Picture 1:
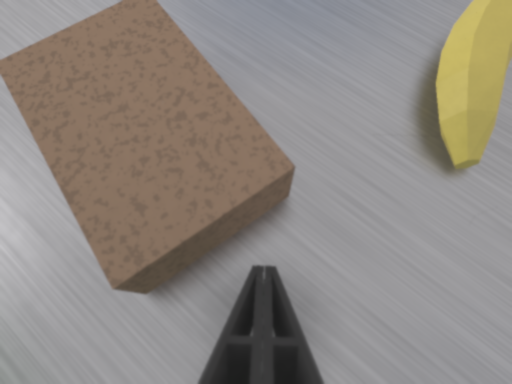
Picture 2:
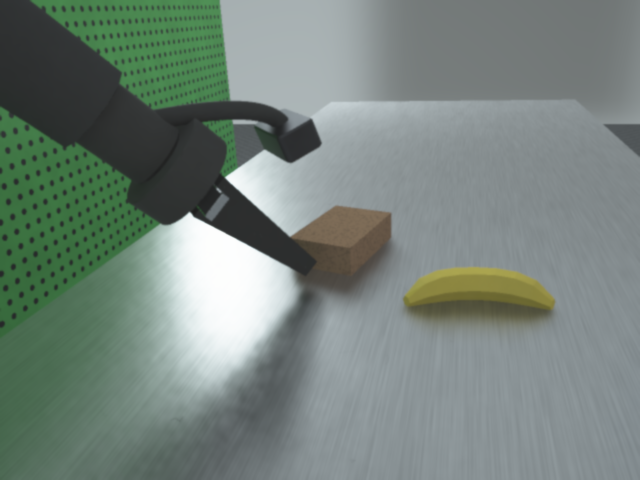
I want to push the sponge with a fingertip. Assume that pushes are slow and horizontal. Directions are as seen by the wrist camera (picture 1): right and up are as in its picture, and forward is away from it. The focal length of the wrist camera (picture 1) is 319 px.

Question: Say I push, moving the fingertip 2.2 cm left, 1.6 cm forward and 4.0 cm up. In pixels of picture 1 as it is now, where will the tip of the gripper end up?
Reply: [202, 163]

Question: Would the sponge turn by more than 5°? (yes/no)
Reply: yes

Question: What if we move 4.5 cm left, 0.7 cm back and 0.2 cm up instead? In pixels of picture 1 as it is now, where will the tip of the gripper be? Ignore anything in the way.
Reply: [108, 287]
